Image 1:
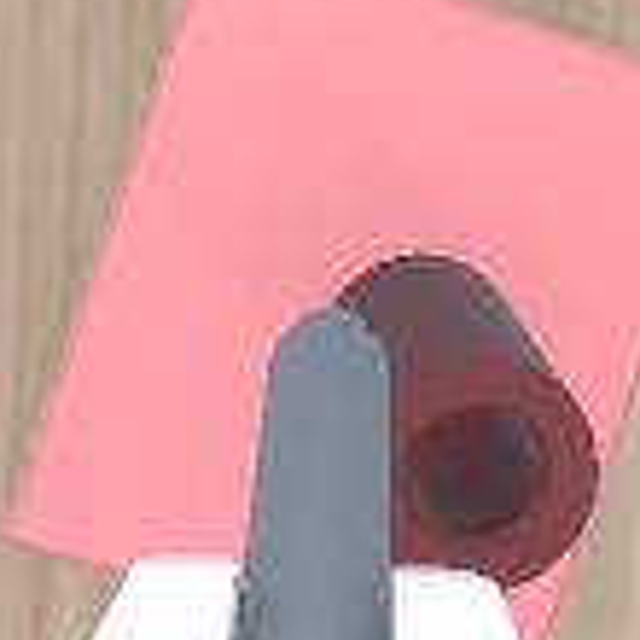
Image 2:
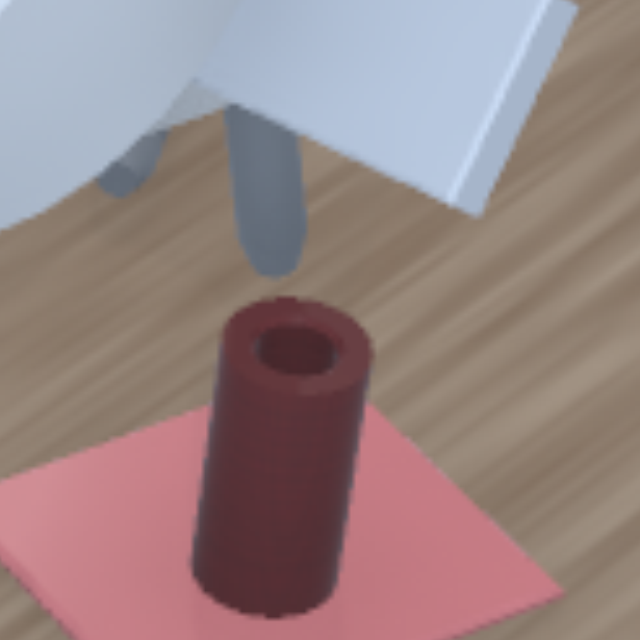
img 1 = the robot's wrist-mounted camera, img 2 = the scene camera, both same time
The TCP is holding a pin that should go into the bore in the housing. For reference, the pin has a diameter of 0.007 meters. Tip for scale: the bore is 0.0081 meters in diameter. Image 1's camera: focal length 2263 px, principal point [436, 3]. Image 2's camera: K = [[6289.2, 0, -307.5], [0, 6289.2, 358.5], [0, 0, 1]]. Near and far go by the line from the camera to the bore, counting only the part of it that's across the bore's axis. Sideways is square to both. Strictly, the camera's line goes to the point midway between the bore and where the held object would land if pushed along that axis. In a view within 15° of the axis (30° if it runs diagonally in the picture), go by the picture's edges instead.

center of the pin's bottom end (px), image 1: [330, 342]
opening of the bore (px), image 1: [476, 475]
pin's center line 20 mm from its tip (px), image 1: [320, 504]
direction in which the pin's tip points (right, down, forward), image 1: [-0.02, -0.27, 0.96]
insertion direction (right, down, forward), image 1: [-0.13, -0.10, 0.99]
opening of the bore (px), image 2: [297, 345]
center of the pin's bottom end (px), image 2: [275, 261]
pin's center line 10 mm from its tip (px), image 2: [267, 187]
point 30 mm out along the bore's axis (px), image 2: [332, 102]
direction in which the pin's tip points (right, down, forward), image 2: [0.14, 0.72, 0.68]
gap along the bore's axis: 0.6 mm
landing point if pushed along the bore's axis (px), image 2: [274, 266]
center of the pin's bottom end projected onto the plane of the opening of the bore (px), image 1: [329, 340]
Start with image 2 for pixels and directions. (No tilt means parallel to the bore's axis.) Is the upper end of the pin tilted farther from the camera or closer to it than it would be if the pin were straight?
closer
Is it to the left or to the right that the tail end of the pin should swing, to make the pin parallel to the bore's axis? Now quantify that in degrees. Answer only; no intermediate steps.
10° right
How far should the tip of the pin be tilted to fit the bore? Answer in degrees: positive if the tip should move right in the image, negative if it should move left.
-10°
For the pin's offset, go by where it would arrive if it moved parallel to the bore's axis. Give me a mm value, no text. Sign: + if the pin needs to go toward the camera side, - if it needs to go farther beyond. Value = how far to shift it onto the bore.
11.9
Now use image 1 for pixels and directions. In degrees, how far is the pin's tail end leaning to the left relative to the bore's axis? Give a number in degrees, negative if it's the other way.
9
